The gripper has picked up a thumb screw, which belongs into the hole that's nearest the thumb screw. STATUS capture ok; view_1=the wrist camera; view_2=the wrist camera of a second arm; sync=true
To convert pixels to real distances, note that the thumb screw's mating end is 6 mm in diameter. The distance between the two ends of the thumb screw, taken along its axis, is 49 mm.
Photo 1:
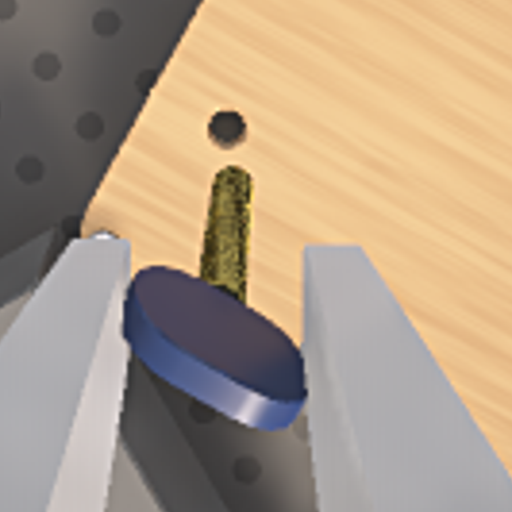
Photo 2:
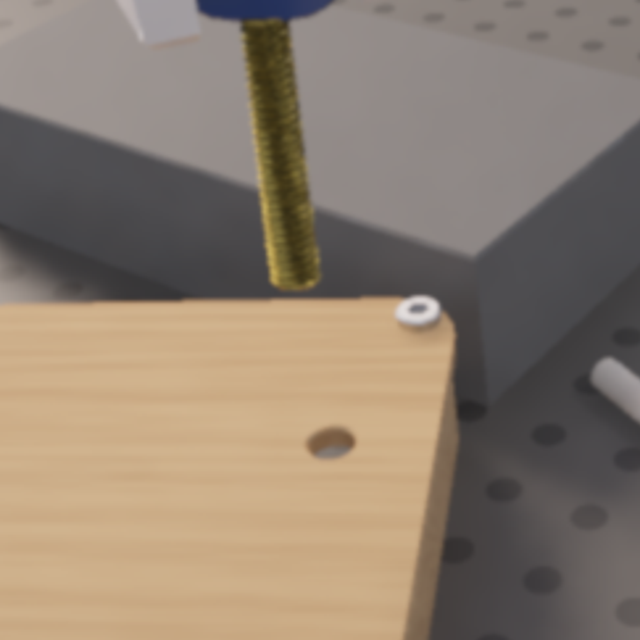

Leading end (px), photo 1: [233, 184]
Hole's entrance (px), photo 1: [227, 128]
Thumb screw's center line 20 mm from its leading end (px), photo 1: [225, 248]
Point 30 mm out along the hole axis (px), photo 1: [227, 186]
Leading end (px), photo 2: [296, 279]
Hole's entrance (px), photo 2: [331, 442]
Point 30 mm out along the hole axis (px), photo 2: [300, 250]
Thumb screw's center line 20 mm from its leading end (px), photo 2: [278, 130]
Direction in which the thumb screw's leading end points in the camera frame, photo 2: [0.04, 0.88, 0.46]
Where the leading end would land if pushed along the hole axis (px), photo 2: [323, 439]
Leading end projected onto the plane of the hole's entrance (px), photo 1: [231, 135]

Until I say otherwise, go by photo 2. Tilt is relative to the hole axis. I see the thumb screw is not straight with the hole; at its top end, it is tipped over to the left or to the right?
It is tipped to the right.

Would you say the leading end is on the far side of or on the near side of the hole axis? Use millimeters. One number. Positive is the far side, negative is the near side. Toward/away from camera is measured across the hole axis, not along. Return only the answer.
1

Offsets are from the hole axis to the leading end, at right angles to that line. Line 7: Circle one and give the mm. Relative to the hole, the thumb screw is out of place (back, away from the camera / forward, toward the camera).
Back, away from the camera, 1 mm

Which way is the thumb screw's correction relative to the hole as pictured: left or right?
Right

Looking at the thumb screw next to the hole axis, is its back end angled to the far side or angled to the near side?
Far side

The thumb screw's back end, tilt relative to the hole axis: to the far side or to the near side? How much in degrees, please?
Far side, 4.9 degrees

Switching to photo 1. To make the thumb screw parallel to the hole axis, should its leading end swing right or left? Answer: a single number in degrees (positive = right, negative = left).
-3.2
